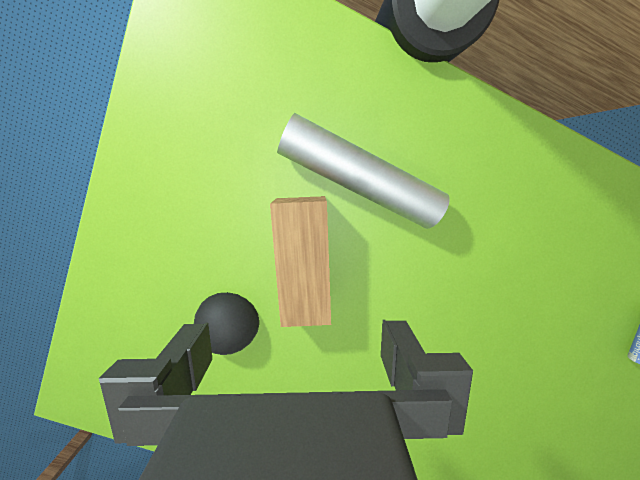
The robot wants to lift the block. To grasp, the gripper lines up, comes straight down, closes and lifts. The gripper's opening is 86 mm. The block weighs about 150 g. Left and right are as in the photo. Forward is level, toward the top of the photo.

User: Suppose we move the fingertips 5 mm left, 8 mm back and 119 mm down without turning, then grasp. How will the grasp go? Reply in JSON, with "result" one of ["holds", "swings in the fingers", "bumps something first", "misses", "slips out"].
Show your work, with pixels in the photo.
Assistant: Open fingertips: (252, 270) and (346, 269)
Their height above the table: 46 mm
Way in: clear.
Between the pads: nothing. They close 3 mm short of it.
Answer: {"result": "misses"}

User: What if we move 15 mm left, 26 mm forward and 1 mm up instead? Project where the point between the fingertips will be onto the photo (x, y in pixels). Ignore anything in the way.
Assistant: (264, 292)

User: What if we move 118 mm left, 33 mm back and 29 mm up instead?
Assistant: (18, 449)
